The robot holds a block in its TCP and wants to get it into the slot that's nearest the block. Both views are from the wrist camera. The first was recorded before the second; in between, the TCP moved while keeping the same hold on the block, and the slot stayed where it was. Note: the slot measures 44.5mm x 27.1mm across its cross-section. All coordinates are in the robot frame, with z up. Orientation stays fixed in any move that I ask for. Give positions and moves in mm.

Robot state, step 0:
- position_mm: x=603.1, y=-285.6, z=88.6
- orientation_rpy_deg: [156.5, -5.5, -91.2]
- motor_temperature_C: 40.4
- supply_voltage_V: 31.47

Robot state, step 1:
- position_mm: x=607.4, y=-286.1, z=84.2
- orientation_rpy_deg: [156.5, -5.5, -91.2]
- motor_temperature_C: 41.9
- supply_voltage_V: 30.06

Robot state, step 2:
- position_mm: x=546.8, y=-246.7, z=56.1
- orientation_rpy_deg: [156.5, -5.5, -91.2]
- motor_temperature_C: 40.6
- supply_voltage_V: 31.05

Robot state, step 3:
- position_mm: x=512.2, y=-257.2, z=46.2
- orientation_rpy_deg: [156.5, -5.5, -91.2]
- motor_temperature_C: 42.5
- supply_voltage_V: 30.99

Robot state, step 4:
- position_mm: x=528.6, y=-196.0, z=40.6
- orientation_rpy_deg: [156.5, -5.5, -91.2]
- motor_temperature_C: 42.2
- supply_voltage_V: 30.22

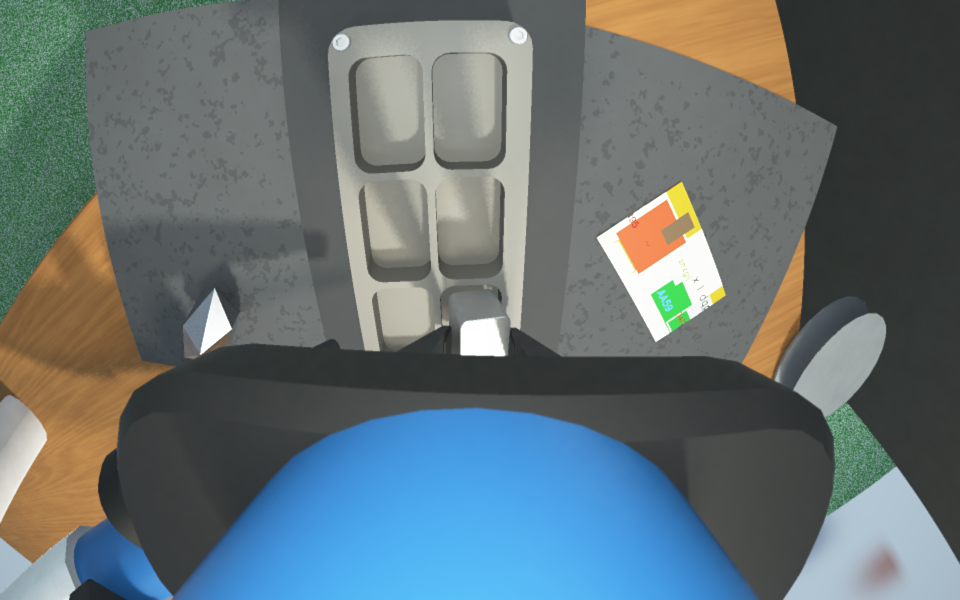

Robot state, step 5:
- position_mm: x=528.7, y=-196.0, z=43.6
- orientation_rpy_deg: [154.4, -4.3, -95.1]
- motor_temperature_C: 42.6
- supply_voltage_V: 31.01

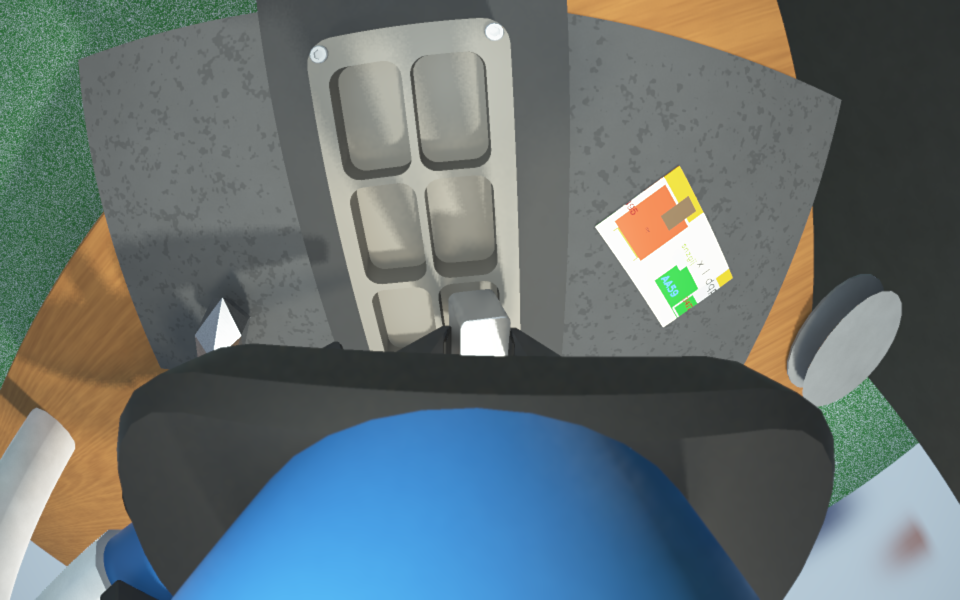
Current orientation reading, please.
[154.4, -4.3, -95.1]

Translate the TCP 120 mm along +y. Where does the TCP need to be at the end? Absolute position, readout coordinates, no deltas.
x=528.7, y=-76.0, z=43.6

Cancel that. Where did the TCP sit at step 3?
x=512.2, y=-257.2, z=46.2
